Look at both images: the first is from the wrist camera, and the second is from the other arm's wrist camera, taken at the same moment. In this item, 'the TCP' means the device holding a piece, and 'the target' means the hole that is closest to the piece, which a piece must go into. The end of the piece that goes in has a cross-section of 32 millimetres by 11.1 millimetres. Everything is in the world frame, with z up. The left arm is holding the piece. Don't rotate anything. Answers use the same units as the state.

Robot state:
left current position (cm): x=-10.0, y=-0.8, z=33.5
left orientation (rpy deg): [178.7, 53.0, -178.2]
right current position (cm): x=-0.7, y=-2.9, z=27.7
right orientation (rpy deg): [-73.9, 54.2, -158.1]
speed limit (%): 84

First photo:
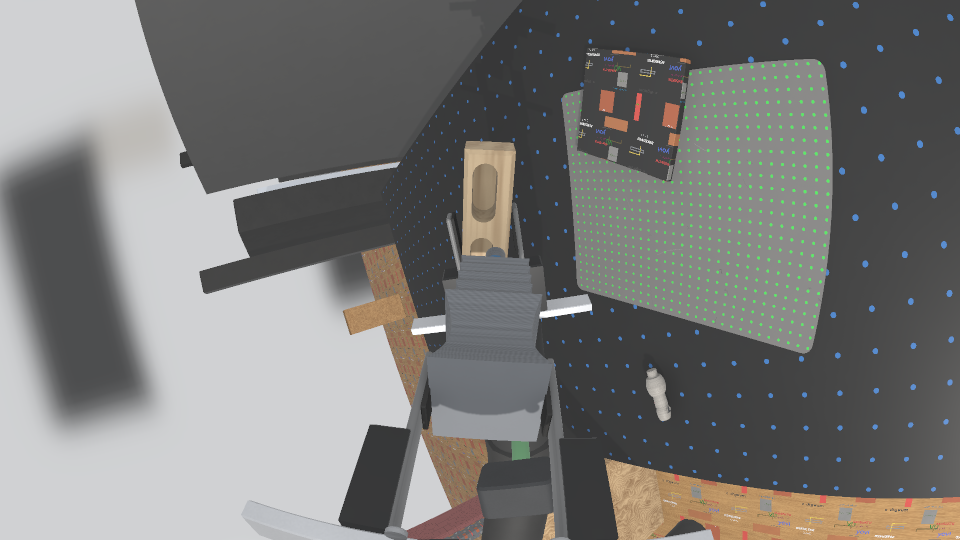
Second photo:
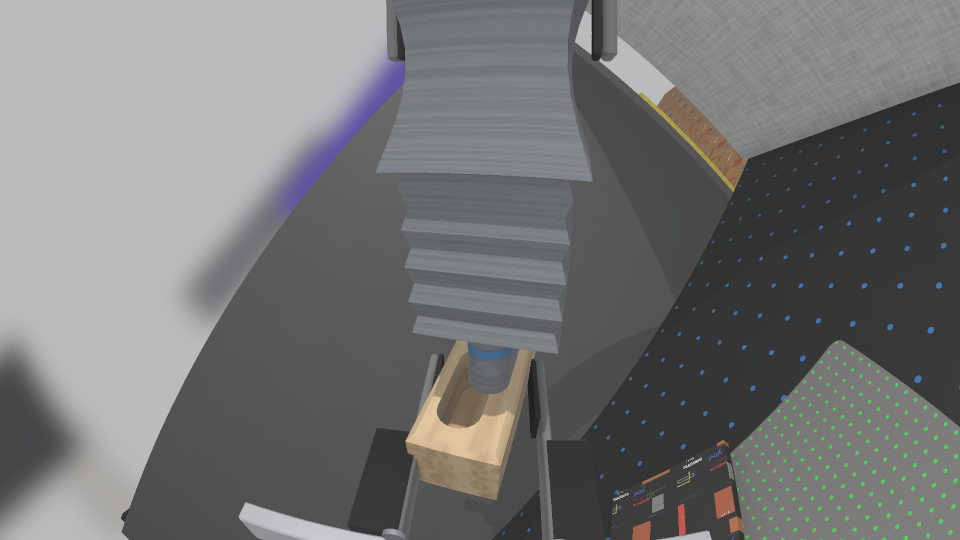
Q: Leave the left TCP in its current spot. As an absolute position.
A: x=-10.0, y=-0.8, z=33.5
